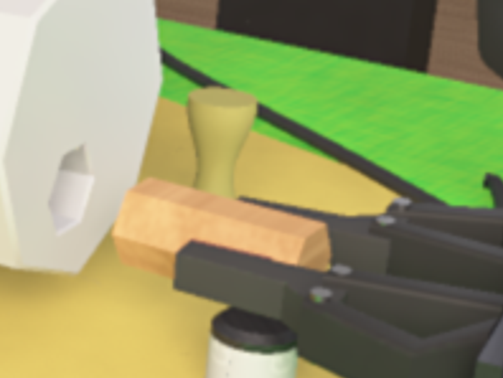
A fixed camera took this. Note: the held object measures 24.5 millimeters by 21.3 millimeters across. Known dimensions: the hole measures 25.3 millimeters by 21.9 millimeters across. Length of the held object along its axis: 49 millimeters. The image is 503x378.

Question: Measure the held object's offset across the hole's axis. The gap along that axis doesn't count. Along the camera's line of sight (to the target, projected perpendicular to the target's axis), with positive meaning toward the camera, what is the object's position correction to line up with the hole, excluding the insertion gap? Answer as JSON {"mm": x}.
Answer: {"mm": 6}
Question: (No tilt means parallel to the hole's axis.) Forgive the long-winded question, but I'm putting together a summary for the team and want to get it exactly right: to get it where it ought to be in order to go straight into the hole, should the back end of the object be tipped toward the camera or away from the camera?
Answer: Away
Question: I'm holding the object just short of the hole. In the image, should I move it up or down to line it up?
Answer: up
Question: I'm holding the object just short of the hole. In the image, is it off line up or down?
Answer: down
